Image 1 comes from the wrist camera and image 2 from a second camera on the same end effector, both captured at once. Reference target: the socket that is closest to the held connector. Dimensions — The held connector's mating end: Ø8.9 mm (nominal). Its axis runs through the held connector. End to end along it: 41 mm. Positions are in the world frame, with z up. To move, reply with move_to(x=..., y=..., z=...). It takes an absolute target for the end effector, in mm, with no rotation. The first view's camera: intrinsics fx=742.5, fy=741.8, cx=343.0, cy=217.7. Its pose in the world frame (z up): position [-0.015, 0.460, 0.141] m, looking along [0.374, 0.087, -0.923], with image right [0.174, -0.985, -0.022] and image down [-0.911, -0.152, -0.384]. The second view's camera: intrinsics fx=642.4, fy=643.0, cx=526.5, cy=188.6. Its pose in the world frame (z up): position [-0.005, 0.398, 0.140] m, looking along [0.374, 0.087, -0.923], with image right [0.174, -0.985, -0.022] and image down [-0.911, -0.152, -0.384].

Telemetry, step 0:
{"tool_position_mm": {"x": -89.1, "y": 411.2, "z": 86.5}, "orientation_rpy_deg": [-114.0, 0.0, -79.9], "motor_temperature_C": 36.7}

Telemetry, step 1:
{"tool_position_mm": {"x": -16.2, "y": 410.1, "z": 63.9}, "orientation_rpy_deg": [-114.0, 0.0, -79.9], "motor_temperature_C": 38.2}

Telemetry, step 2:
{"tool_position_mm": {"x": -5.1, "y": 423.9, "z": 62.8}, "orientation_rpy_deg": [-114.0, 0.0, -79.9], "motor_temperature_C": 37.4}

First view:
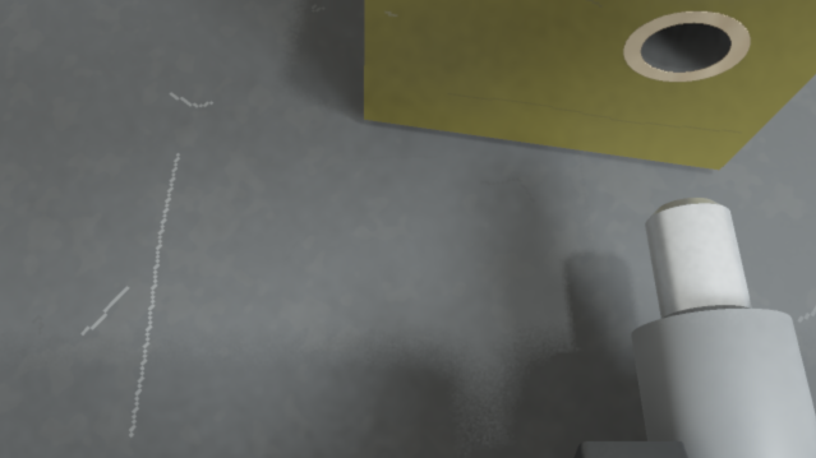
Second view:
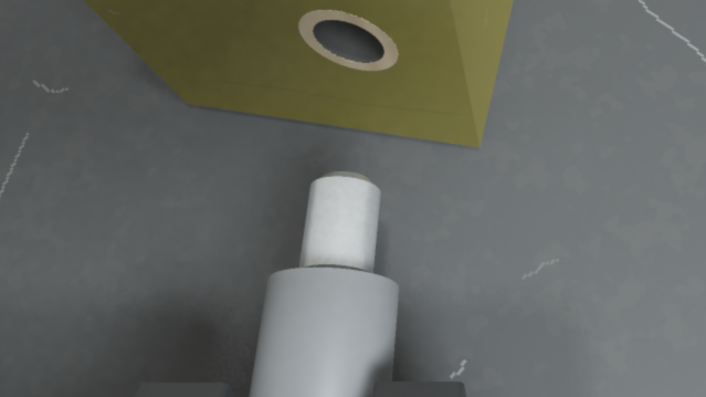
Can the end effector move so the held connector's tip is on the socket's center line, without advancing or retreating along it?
move_to(x=-5.1, y=426.5, z=69.6)
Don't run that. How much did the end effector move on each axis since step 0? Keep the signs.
{"x": 84.0, "y": 12.7, "z": -23.7}
